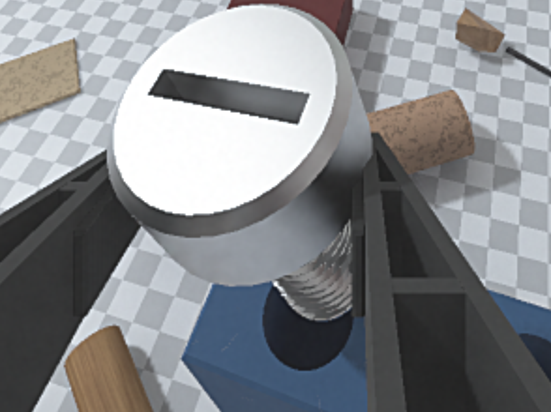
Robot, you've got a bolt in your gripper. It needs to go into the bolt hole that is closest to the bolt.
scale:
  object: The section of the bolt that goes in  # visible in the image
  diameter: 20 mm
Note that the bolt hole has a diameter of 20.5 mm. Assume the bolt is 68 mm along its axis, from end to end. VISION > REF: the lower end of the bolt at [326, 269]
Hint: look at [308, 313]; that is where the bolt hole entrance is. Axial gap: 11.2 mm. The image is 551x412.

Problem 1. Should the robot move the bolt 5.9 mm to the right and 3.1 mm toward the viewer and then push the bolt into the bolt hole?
No. That move goes the wrong way. Swing the bolt's rear end 8° to the right and 3° toward the viewer, pivoting on its tip. Move the bolt 5.9 mm to the left and 3.1 mm toward the viewer. Then push it straight in.
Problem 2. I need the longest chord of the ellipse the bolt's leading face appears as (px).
95
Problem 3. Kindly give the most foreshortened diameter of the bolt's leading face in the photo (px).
79
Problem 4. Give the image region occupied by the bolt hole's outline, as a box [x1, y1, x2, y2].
[262, 262, 353, 370]
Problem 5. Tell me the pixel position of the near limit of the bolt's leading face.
[337, 315]
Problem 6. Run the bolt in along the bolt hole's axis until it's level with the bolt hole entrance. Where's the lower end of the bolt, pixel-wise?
[329, 288]
